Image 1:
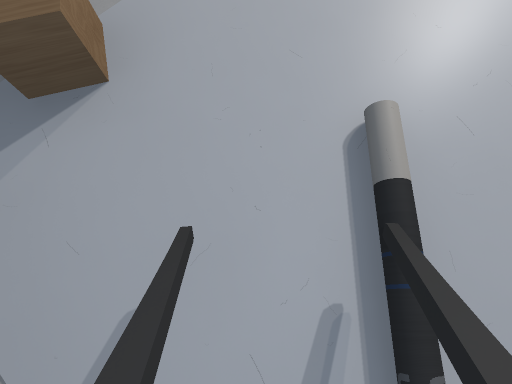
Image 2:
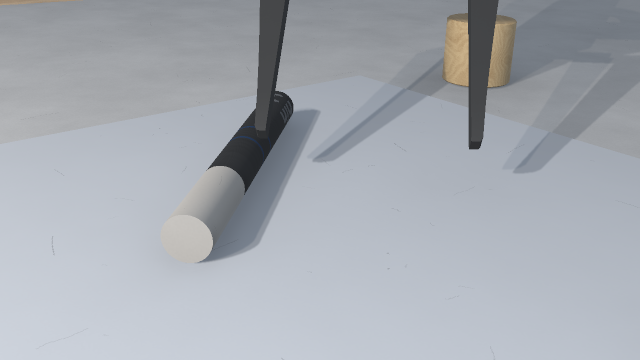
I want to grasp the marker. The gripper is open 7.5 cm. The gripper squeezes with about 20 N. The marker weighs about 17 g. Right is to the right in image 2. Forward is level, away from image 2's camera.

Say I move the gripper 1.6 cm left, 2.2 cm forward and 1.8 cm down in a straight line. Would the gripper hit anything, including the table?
Yes
